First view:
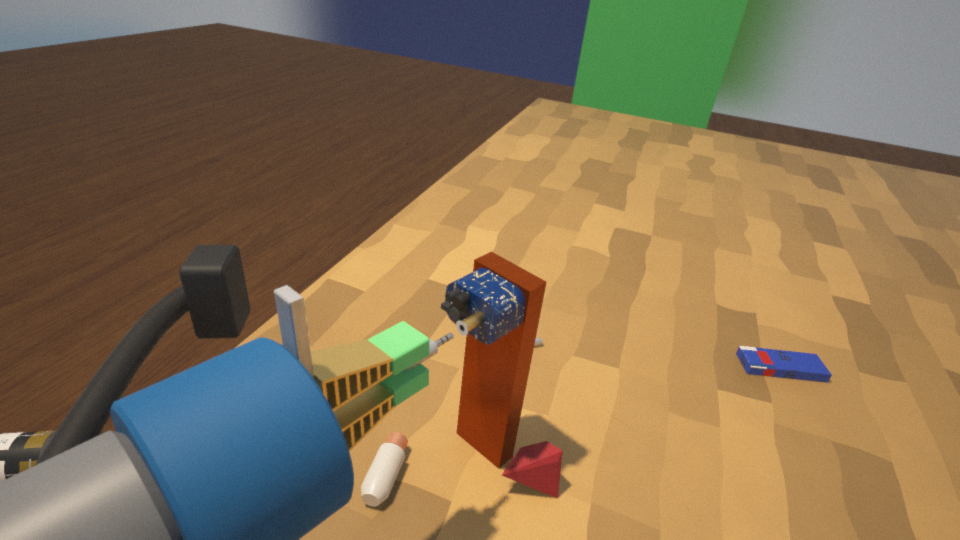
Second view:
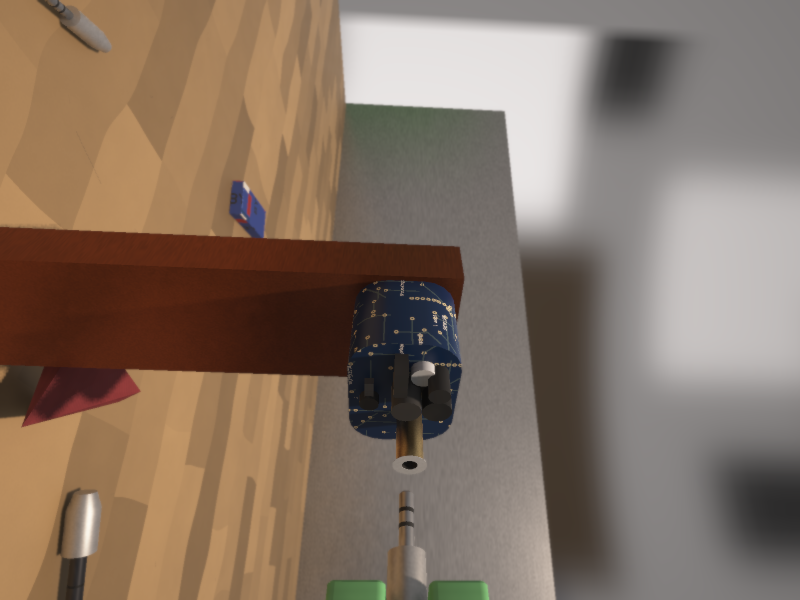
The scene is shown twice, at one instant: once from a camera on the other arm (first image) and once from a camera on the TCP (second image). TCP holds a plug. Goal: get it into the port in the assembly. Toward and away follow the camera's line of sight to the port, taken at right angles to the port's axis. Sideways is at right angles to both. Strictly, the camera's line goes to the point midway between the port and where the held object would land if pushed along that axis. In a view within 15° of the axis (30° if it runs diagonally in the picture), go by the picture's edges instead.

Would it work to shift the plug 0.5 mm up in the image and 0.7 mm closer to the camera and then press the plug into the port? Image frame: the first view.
Yes. It's already straight, so go ahead.
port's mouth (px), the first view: (462, 328)
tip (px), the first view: (452, 335)
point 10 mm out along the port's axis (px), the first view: (448, 335)
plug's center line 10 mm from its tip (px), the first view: (438, 343)
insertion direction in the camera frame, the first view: [0.68, -0.34, 0.65]
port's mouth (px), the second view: (409, 465)
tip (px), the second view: (406, 492)
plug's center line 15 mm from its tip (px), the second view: (406, 558)
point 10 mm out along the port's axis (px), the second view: (410, 503)
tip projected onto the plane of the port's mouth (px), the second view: (406, 464)
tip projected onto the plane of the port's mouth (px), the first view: (461, 329)
